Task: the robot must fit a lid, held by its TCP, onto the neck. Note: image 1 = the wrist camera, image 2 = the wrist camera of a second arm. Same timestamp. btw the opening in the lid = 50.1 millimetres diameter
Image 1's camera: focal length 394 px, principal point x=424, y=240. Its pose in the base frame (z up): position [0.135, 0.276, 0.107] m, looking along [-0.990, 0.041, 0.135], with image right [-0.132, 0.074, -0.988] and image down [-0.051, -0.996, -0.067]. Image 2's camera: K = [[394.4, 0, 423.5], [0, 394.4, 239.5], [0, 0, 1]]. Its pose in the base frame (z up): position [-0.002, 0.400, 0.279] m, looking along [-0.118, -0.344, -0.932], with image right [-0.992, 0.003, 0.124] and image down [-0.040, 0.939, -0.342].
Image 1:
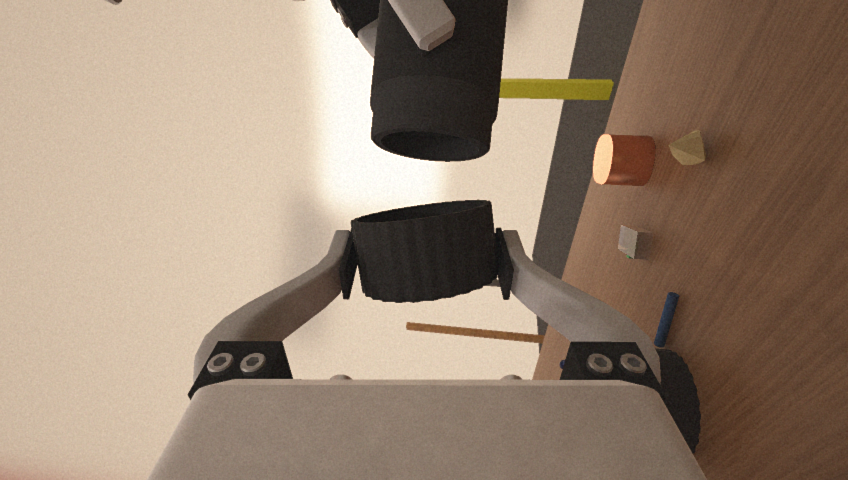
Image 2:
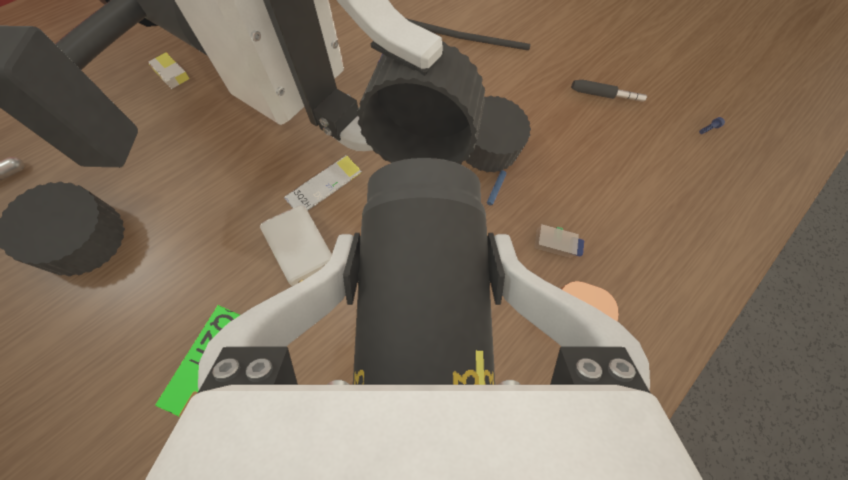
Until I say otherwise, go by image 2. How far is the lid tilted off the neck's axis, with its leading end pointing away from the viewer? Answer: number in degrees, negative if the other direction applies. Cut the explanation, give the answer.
-13.3
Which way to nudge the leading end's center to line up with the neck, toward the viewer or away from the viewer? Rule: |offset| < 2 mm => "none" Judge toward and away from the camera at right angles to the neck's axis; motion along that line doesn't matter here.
none
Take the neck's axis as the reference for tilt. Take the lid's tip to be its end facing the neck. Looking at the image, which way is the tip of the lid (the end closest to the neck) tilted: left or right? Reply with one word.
left
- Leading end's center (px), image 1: x=420, y=210
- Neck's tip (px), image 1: x=429, y=147
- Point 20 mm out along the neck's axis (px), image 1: x=425, y=196
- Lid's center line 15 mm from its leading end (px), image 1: x=425, y=247
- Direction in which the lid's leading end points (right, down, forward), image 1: [-0.14, -0.98, -0.17]
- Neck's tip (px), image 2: x=423, y=185
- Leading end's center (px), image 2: x=416, y=131
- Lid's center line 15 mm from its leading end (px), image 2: x=423, y=110
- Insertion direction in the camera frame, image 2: [0.00, 0.95, -0.32]
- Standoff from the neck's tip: 26.3 mm
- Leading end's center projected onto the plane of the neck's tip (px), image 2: x=415, y=184
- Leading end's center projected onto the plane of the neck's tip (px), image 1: x=427, y=144
